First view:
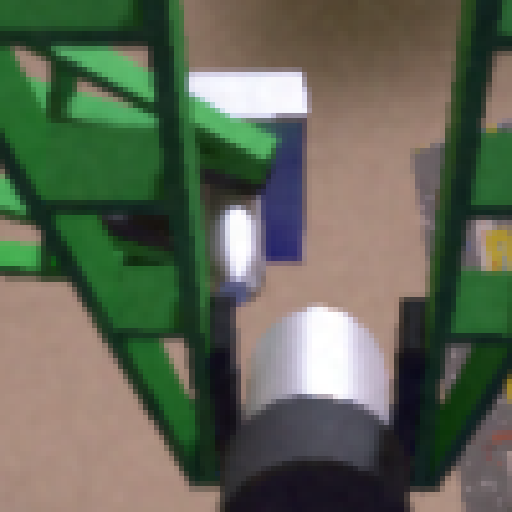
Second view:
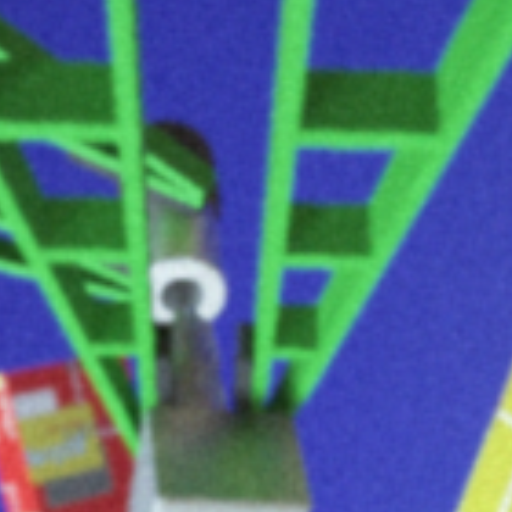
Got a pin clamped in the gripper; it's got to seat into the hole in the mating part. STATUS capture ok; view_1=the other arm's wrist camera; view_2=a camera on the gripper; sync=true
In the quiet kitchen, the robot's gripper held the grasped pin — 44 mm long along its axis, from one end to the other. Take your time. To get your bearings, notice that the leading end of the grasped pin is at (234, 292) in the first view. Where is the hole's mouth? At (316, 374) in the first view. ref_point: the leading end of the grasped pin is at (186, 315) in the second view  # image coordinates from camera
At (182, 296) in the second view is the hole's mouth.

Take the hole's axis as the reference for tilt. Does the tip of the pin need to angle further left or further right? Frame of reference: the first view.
Further left
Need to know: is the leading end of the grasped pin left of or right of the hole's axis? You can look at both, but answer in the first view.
left
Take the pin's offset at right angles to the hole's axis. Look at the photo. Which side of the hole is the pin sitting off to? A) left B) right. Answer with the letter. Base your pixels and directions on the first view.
A
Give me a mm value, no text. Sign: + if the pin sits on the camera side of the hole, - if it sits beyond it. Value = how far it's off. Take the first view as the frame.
1.7
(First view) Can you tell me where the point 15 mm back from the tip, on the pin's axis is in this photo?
(232, 236)
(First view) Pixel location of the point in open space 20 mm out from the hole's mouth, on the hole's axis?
(317, 291)
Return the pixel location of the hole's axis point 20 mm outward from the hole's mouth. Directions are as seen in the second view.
(194, 391)
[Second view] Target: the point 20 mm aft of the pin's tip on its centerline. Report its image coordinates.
(200, 414)
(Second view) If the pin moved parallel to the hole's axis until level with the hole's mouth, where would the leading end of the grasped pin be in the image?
(177, 247)
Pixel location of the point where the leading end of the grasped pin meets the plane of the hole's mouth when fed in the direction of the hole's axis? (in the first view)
(227, 352)
